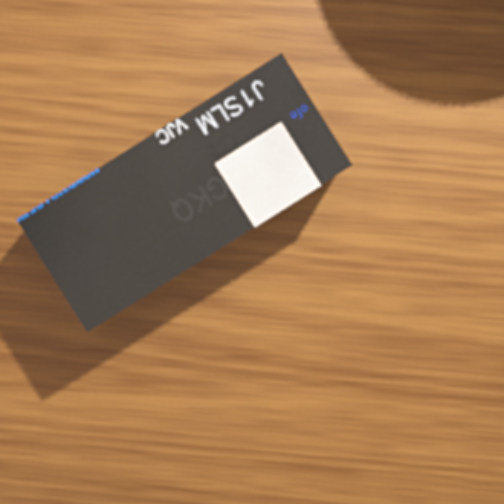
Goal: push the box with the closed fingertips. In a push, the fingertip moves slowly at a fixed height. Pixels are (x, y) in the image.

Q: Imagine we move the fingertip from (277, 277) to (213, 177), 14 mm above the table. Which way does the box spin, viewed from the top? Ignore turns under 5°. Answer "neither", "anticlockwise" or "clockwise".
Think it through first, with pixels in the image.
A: In the image, it goes mostly up.
The center of mass is at (184, 194).
The push's line passes right of the center of mass.
Pushing up, right of the center of mass, turns it counterclockwise.
Answer: anticlockwise
